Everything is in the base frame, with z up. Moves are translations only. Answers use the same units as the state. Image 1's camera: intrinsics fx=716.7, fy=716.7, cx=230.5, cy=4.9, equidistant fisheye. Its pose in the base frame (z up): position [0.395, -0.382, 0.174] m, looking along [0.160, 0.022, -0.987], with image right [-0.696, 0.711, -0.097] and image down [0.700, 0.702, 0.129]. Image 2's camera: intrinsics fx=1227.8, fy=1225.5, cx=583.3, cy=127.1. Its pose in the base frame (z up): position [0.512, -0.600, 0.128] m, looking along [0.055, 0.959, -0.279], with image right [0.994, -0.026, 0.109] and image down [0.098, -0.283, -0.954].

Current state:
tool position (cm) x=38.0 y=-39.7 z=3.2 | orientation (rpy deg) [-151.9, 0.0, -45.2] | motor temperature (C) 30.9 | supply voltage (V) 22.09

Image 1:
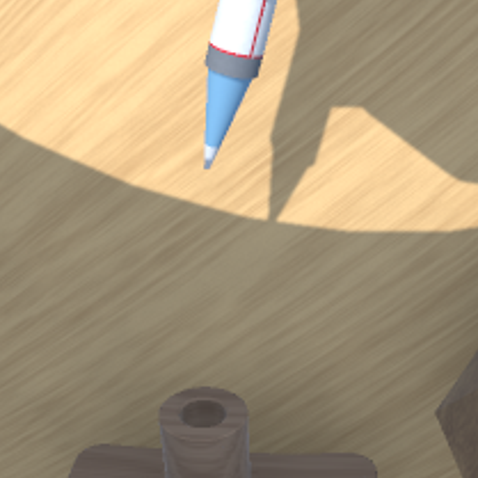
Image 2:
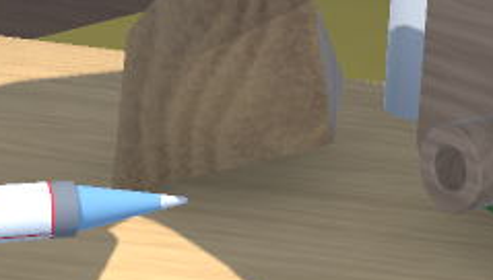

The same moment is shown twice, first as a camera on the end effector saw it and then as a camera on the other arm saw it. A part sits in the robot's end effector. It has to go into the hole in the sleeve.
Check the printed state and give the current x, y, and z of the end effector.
x=38.0 y=-39.7 z=3.2
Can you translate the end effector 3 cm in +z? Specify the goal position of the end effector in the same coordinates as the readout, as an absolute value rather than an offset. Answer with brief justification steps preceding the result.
Now at x=38.0 y=-39.7 z=3.2
Move by x=0.0 y=0.0 z=3.0
x: 38.0 + 0.0 = 38.0
y: -39.7 + 0.0 = -39.7
z: 3.2 + 3.0 = 6.2
Final answer: x=38.0 y=-39.7 z=6.2
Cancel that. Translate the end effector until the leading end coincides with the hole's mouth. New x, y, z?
x=43.1 y=-35.1 z=2.8
